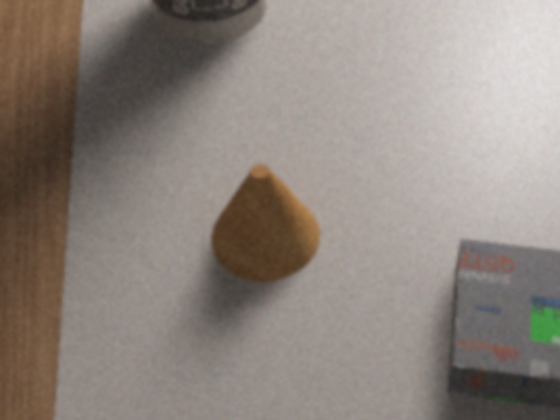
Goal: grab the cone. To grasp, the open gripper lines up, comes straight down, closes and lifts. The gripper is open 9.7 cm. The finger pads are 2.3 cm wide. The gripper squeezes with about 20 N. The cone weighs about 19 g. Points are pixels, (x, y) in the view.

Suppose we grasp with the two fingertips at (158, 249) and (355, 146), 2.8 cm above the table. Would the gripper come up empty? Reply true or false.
false
